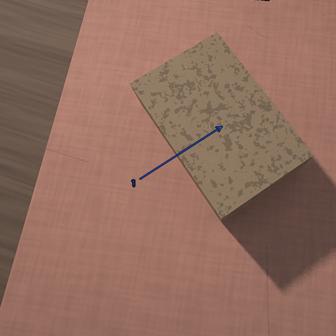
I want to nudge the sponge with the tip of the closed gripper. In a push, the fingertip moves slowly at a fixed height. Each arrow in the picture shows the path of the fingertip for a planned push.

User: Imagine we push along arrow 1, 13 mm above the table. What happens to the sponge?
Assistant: It slides along with almost no turn.
